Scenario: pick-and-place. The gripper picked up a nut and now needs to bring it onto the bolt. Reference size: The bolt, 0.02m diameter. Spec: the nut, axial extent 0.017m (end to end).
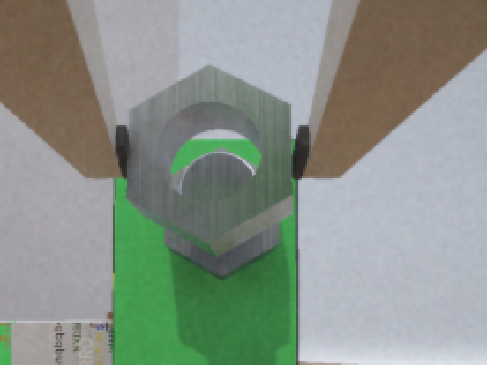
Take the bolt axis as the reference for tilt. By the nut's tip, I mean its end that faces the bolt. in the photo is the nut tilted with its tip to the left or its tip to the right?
right
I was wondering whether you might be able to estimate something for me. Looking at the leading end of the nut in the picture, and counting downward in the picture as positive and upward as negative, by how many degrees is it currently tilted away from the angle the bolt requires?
+3°
